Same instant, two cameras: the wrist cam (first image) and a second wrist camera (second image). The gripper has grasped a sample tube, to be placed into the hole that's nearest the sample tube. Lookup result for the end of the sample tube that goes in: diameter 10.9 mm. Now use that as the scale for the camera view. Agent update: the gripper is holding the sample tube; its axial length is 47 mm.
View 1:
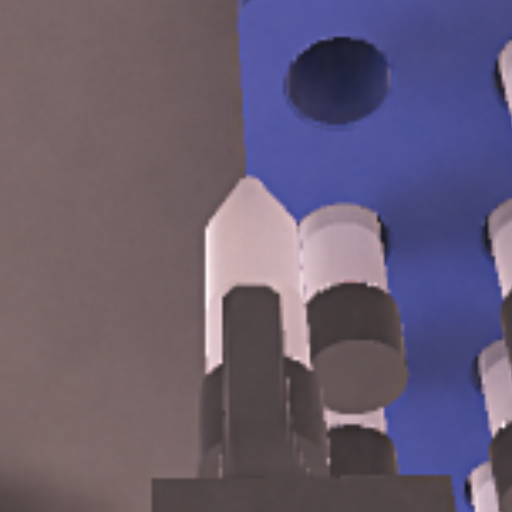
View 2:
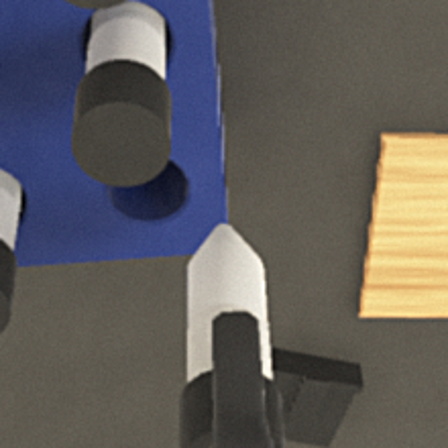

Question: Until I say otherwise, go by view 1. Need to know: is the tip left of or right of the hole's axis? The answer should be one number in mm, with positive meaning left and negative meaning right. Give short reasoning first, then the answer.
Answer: Tip at (249, 186), hole at (339, 84)
Gap along the axis ≈ 15.8 mm
Pushed straight in, it lands at (245, 109)
Its miss has a component of 96.0 px left
Scale that way ≈ 7.96 px/mm
Offset = 96.0 / 7.96 = 12.1 mm
Final answer: 12.1
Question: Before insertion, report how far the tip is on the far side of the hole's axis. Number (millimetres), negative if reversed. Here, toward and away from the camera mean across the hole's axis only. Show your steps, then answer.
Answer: View 1: tip at (249, 186), hole at (339, 84)
View 2: tip at (223, 231), hole at (147, 190)
Let g be the gap along the axis, d the offset away from view 1's camera, and s the offset to the right in view 1
s ≈ -12.1 mm
In view 1 it looks 10.3 mm out along the axis: 0.56 g + 0.83 d + 0.04 s = 10.3
In view 2 it looks 5.5 mm out along the axis: 0.58 g - 0.8 d + 0.15 s = 5.5
Solving: g = 15.8 mm, d = 2.3 mm
Final answer: 2.3
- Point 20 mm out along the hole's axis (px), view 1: (352, 181)
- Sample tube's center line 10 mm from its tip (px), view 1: (252, 239)
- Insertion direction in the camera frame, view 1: [-0.02, -0.69, 0.73]
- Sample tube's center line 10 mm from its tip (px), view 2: (225, 274)
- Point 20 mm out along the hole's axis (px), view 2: (144, 270)
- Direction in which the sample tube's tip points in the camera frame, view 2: [-0.02, -0.69, 0.73]
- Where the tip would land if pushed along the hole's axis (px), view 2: (221, 169)
